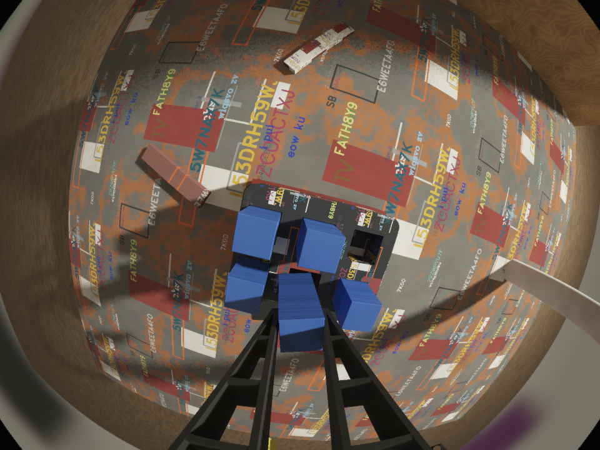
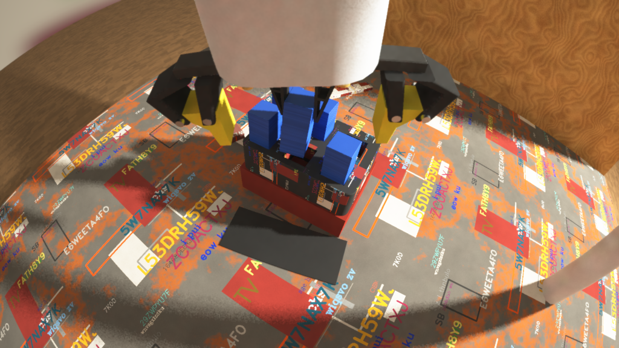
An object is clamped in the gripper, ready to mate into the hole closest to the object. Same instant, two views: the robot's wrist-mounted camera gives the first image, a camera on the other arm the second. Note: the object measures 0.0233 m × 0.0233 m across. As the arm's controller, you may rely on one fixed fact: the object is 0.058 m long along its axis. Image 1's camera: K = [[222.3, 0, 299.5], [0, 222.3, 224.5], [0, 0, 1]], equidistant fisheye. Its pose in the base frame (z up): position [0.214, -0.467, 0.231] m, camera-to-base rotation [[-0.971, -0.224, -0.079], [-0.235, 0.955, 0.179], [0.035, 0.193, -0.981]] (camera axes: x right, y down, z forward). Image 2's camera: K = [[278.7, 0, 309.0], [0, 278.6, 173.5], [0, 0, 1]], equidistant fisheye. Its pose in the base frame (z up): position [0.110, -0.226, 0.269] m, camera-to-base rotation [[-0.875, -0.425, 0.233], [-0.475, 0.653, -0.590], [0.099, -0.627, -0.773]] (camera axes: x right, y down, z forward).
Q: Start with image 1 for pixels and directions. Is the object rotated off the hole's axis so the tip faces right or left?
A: Left
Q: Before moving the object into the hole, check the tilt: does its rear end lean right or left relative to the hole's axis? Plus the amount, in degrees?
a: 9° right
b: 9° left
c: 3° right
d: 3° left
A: c
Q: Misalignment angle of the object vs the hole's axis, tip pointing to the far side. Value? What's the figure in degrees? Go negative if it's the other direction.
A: -1
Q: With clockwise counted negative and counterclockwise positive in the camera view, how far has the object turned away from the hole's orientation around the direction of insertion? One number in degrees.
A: +14°
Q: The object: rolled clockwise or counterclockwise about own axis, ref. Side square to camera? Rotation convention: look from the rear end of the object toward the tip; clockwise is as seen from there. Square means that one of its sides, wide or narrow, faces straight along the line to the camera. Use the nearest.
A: Clockwise
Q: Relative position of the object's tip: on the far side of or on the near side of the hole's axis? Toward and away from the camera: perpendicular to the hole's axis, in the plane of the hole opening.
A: Near side
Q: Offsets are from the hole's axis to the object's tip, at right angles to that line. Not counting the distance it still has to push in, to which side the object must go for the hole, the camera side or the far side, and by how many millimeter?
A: To the far side, 2 mm.
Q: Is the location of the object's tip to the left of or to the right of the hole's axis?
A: Left
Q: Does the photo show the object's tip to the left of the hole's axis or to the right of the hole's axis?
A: Left
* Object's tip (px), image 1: (294, 287)
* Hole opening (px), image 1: (302, 285)
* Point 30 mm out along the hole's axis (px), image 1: (304, 305)
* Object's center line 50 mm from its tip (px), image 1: (300, 327)
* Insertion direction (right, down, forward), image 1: [-0.04, -0.19, 0.98]
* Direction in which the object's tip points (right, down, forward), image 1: [-0.08, -0.20, 0.98]
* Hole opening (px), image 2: (300, 153)
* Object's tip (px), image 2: (294, 146)
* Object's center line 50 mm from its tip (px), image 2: (301, 105)
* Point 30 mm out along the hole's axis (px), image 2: (302, 130)
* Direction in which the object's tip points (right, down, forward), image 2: [-0.14, 0.61, 0.78]
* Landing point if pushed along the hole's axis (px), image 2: (294, 150)
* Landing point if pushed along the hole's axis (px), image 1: (294, 283)
